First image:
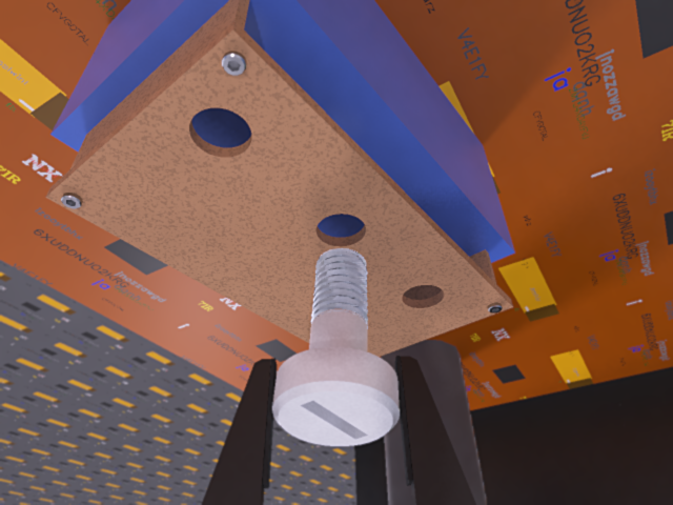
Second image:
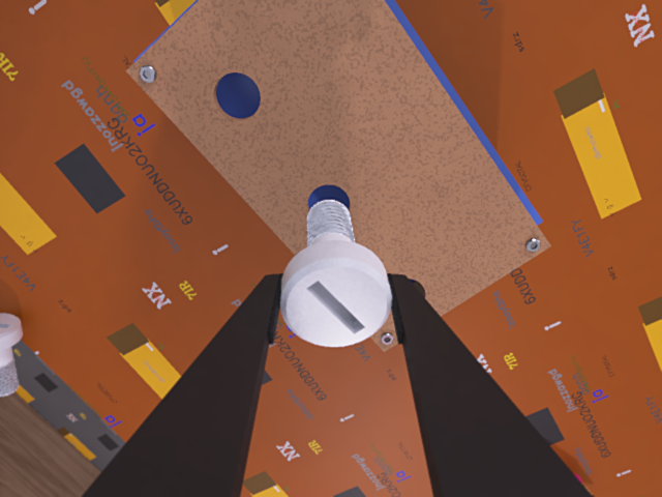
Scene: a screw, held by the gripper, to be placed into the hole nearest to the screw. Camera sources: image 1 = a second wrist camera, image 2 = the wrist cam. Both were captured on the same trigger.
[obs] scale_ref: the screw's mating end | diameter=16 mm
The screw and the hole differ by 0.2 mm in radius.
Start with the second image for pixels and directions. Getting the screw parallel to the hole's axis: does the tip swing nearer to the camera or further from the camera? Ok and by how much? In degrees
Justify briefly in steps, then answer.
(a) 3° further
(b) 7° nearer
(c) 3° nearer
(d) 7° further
Tip at [328, 218]
50 mm back along its center line: [336, 306]
If it were straight, that would be at [327, 288]
The difference has a component of 18.4 px further from the camera
At about 3.23 px/mm, that's 18.4 / 3.23 = 5.7 mm
Its back end leans asin(5.7 / 50) = 7° that way, so its tip points nearer to the camera
Final answer: d
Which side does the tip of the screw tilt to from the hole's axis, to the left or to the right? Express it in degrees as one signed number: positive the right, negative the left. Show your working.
Tip at [328, 218]
50 mm back along its center line: [336, 306]
If it were straight, that would be at [327, 288]
The difference has a component of 10.1 px to the right
At about 3.73 px/mm, that's 10.1 / 3.73 = 2.7 mm
Its back end leans asin(2.7 / 50) = 3° that way, so its tip points to the left
Final answer: -3
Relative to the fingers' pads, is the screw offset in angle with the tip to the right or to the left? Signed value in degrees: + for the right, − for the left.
-3
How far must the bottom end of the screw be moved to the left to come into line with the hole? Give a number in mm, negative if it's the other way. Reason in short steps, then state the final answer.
Tip at [328, 218], hole at [328, 205]
Gap along the axis ≈ 13.9 mm
Pushed straight in, it lands at [328, 205]
Its miss has a component of 0.2 px to the right
Scale that way ≈ 2.62 px/mm
Offset = 0.2 / 2.62 = 0.1 mm
Final answer: 0.1
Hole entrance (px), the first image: [341, 230]
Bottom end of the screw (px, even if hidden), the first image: [341, 264]
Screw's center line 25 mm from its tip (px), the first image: [339, 331]
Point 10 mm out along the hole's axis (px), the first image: [341, 254]
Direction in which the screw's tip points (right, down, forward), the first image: [0.03, -0.70, 0.72]
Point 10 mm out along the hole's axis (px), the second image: [328, 214]
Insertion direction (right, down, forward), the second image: [0.00, -0.41, 0.91]
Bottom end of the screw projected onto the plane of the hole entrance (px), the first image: [340, 230]
